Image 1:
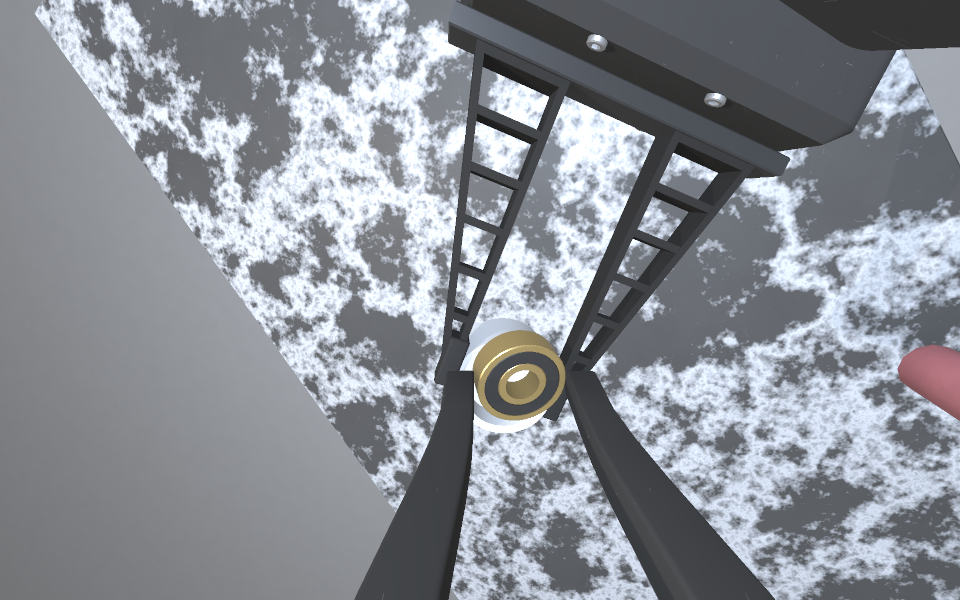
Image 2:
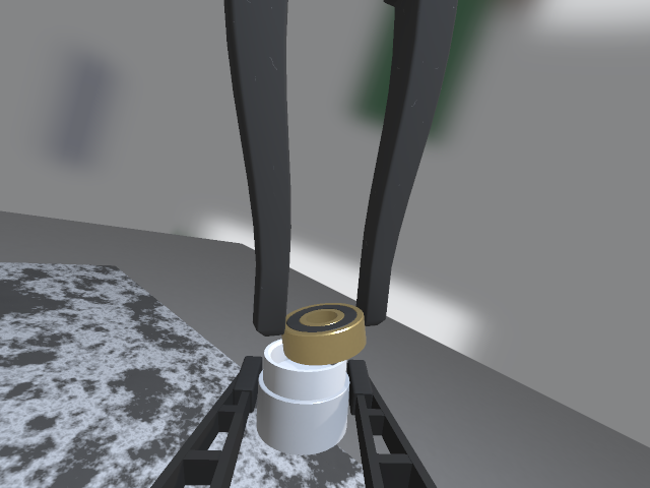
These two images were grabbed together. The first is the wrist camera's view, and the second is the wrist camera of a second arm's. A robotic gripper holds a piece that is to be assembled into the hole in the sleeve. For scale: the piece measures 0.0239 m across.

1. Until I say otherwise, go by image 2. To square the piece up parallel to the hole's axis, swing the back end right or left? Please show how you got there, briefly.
Leading end at (324, 343)
10 mm back along its center line: (320, 309)
If it were straight, that would be at (326, 309)
The difference has a component of 5.9 px left
At about 3.49 px/mm, that's 5.9 / 3.49 = 1.7 mm
Its back end leans asin(1.7 / 10) = 10° that way, so its leading end points right
Answer: Right
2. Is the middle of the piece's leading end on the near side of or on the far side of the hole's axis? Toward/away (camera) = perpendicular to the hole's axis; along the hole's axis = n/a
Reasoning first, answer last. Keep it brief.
Image 2: leading end at (324, 343), hole at (305, 351)
Image 1: leading end at (514, 368), hole at (505, 398)
Let g be the gap along the axis, d the offset away from image 2's camera, and s the offset to the right in image 2
s ≈ 5.8 mm
In image 2 it looks 2.5 mm out along the axis: 0.92 g + 0.4 d - 0.01 s = 2.5
In image 1 it looks 3.4 mm across the axis (right is positive): -0.49 d - 0.87 s = 3.4
Solving: g = 10.3 mm, d = -17.2 mm
Answer: Near side
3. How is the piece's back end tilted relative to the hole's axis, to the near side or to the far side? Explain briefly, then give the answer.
If it were straight, the piece would be seen about 68° from end-on
It's seen about 64° from end-on
Its back end leans 68 - 64 = 4° to the near side, so its leading end points to the far side
Answer: Near side
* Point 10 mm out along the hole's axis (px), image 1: (507, 419)
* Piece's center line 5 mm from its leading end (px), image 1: (519, 378)
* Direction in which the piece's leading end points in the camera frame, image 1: [-0.18, -0.42, 0.89]
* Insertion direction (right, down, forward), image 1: [0.00, -0.42, 0.91]
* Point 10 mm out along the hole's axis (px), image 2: (307, 323)
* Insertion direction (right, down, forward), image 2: [-0.06, 1.00, 0.06]
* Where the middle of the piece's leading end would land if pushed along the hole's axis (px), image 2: (322, 378)
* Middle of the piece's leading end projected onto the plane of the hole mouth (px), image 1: (511, 348)
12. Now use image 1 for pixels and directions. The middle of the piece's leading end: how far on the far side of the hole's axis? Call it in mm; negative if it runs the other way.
-18.0
